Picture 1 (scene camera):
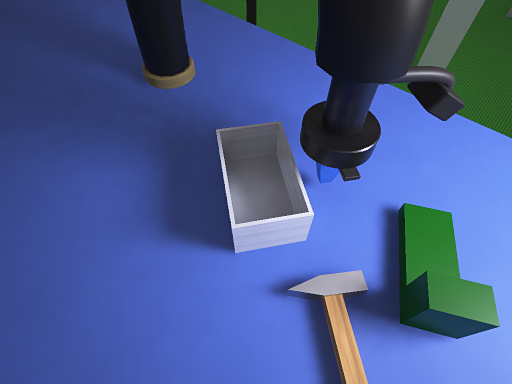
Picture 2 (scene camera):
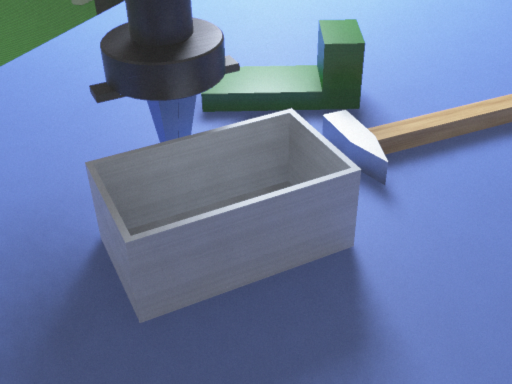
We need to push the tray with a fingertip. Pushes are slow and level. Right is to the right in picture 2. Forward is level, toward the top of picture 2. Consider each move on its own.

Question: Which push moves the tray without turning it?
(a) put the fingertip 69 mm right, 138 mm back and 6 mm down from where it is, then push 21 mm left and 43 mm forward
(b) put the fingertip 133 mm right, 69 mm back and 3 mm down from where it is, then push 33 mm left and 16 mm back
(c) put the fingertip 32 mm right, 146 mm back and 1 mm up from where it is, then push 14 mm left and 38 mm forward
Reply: (a)

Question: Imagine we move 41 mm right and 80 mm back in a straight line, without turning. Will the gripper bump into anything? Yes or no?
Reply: Yes
